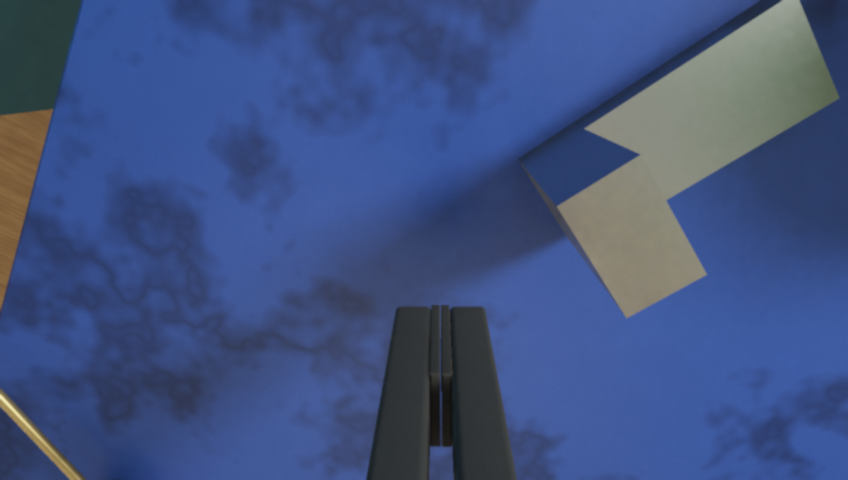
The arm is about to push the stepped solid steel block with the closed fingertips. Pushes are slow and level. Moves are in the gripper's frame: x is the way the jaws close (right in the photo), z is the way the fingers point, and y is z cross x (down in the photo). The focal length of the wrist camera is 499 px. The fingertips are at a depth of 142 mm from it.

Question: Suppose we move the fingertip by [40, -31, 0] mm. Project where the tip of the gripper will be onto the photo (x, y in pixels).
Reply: [594, 231]

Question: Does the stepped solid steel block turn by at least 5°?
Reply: No.

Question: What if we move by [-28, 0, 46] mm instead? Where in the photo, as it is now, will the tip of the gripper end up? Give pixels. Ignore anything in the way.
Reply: [364, 271]

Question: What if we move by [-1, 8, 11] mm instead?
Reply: [438, 339]

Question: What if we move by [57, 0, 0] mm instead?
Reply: [646, 335]
